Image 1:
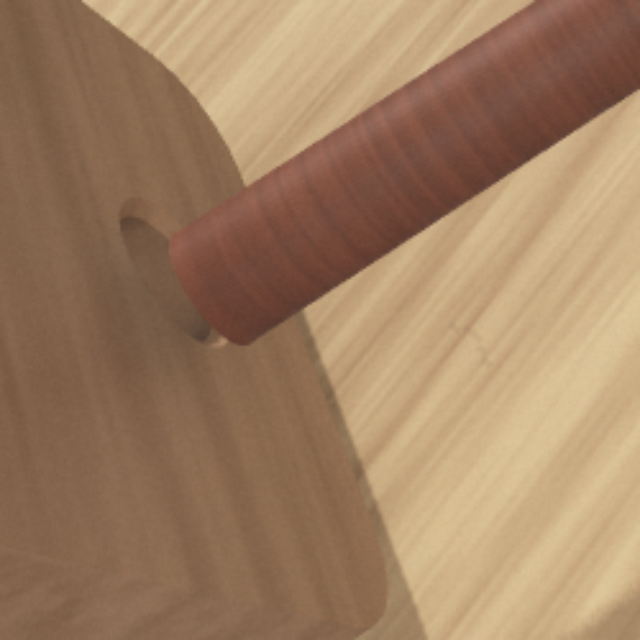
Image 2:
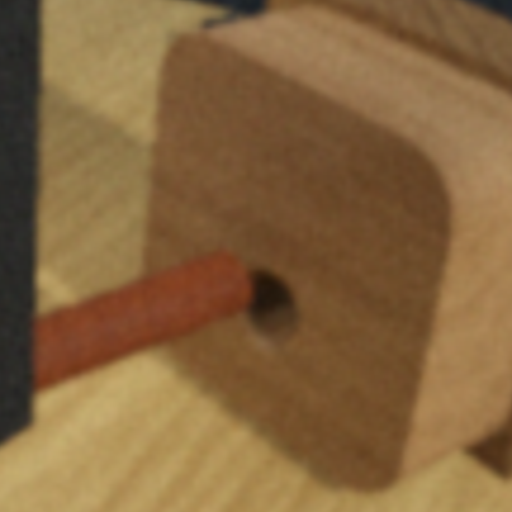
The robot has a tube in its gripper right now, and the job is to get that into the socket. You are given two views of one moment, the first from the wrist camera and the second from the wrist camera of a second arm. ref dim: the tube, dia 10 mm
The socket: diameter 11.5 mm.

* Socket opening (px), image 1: [177, 271]
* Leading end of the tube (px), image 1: [212, 288]
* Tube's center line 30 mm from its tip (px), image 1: [551, 68]
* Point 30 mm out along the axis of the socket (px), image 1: [502, 66]
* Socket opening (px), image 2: [267, 310]
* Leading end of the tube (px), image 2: [227, 282]
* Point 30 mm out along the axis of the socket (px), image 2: [106, 373]
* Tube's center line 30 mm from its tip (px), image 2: [65, 344]
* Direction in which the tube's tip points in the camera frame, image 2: [0.79, -0.27, 0.55]
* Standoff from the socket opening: 3.6 mm
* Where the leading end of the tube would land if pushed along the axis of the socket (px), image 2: [245, 275]
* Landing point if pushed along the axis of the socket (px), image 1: [170, 314]
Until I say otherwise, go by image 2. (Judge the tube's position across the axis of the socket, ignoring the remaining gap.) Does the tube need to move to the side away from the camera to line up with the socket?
No
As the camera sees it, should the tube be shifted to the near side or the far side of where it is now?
the near side
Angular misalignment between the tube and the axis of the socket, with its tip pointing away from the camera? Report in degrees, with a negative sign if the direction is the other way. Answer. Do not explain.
0.7
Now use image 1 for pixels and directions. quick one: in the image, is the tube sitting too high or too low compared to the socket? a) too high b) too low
b
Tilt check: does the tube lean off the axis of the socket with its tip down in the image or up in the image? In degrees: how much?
Down, 0.8 degrees
